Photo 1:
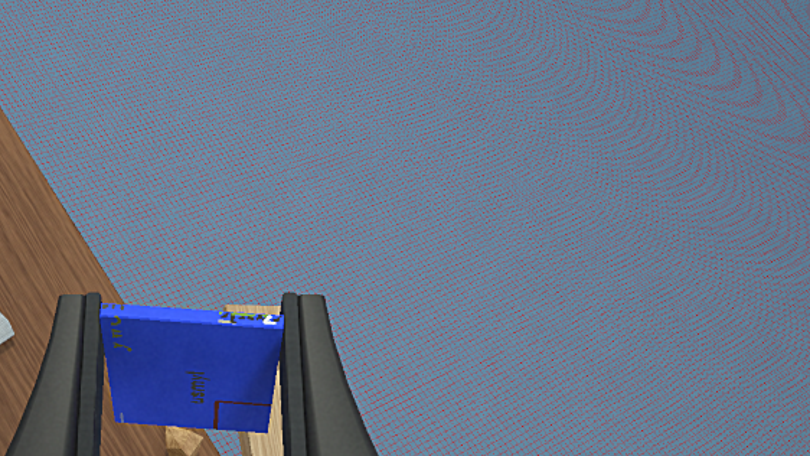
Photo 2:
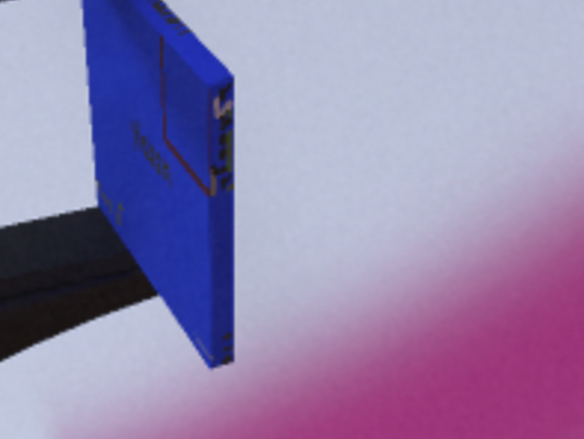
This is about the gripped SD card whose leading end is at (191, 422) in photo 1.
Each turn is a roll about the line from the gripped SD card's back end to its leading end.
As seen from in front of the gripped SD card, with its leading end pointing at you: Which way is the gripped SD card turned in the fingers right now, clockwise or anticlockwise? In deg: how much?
5 degrees anticlockwise
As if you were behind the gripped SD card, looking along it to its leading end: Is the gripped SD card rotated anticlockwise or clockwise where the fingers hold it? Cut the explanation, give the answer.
clockwise
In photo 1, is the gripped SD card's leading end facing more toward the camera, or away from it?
away
